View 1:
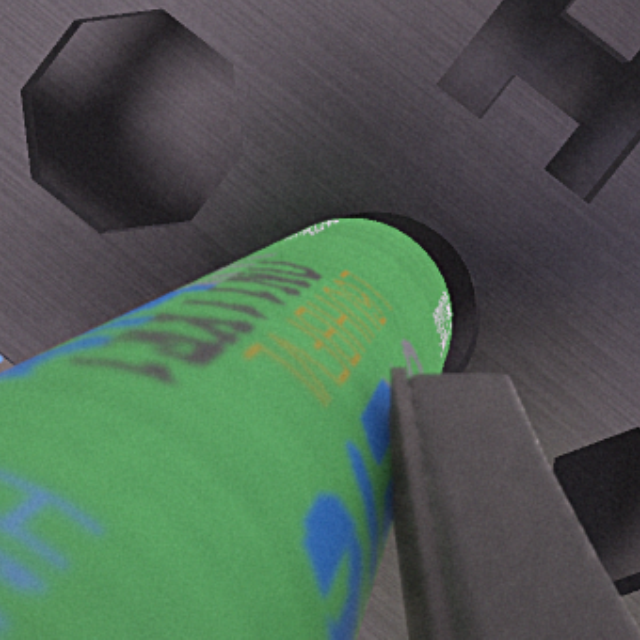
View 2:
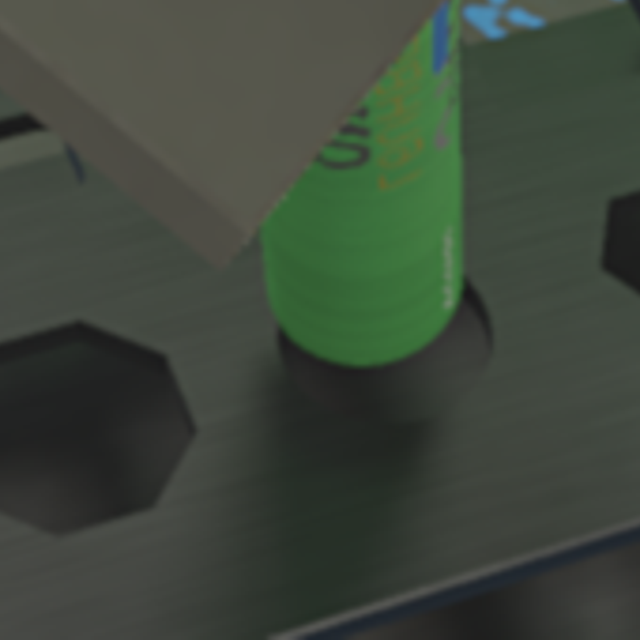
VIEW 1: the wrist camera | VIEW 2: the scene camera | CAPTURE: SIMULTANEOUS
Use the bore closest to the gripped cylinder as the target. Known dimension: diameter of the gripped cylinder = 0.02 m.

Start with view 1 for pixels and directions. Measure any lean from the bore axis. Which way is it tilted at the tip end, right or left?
right
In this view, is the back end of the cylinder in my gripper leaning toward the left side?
Yes
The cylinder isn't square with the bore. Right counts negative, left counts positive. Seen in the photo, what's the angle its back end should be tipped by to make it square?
-8°
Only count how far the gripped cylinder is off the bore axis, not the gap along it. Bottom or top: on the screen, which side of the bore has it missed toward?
top
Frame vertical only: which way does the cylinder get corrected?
Toward the bottom
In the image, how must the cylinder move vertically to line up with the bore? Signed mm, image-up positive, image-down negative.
-1.8 mm
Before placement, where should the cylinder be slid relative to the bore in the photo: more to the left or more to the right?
It should be slid more to the right.
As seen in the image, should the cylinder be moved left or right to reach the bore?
Right
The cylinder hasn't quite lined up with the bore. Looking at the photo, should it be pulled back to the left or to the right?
It should be pulled back to the right.
